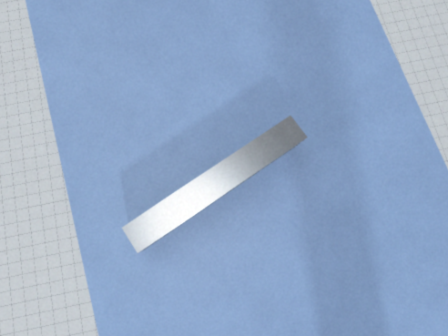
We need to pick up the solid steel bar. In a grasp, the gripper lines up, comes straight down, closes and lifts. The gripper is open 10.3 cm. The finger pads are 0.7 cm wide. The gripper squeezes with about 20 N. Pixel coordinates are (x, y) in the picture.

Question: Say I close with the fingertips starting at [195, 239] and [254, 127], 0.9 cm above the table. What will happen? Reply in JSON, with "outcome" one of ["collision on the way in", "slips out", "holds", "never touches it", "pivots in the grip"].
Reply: {"outcome": "pivots in the grip"}
